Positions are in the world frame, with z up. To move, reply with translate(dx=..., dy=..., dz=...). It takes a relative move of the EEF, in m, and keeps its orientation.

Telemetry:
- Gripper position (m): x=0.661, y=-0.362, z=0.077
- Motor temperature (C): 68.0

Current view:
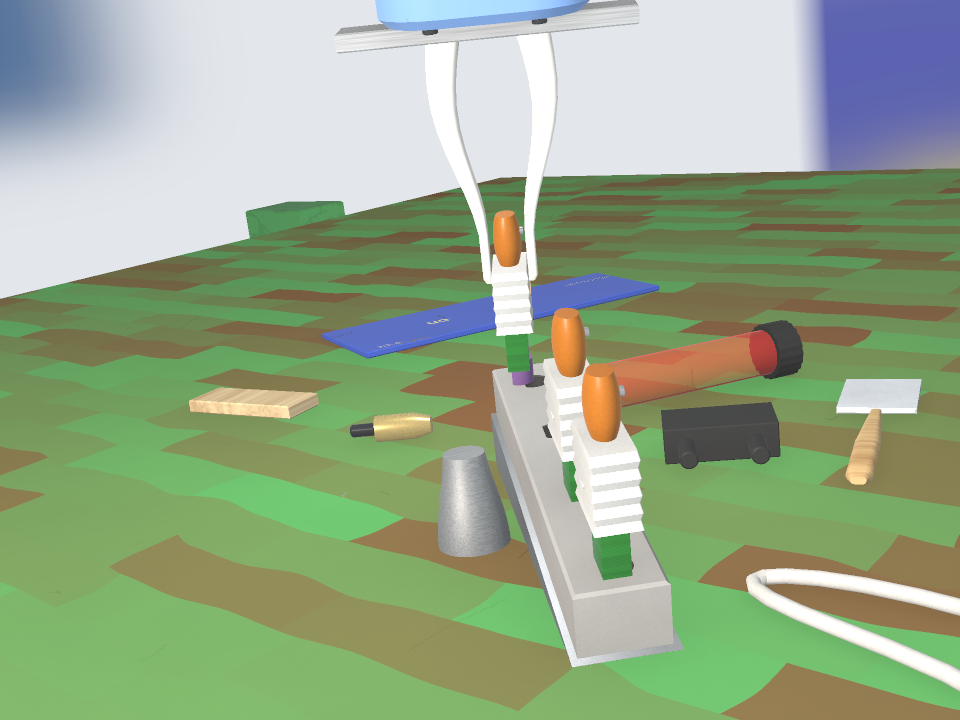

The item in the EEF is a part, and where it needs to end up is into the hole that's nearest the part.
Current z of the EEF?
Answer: 0.077 m
